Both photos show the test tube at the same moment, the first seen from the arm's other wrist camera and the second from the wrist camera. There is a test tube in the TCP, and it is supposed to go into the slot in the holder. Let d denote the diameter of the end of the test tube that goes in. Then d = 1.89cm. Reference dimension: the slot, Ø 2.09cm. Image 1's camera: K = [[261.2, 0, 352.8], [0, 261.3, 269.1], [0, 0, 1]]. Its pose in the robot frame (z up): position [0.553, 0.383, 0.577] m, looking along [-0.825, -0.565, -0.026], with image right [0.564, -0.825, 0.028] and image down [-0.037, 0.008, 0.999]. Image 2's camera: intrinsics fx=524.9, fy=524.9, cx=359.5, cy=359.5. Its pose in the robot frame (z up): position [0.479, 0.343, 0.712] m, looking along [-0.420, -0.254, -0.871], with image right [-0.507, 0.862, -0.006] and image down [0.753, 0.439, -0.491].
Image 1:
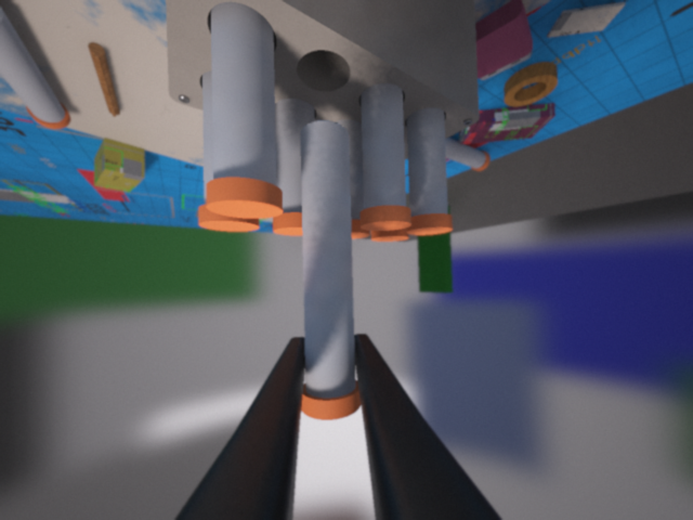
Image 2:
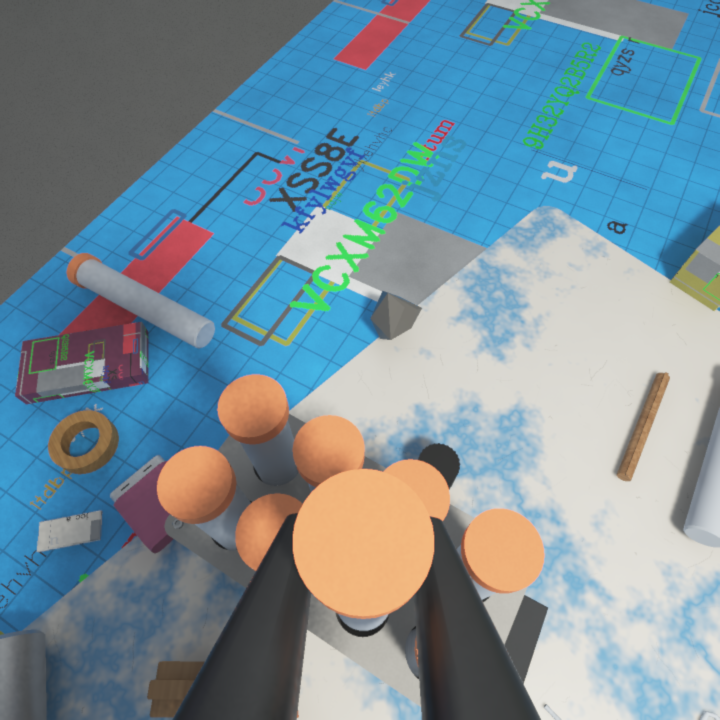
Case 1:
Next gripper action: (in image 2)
It's lined up and straight, so slide it straight in.
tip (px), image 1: [324, 133]
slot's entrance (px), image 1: [323, 72]
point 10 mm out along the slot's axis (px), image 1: [324, 97]
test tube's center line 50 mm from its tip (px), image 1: [327, 260]
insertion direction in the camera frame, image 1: [-0.03, -1.00, 0.03]
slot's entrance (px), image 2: [362, 605]
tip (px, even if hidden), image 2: [363, 599]
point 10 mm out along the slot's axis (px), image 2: [362, 603]
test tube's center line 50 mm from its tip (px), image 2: [363, 580]
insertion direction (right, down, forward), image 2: [0.01, 0.49, 0.87]
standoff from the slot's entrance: 24 mm
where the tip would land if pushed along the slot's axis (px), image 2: [363, 605]
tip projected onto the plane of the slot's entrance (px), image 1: [323, 73]
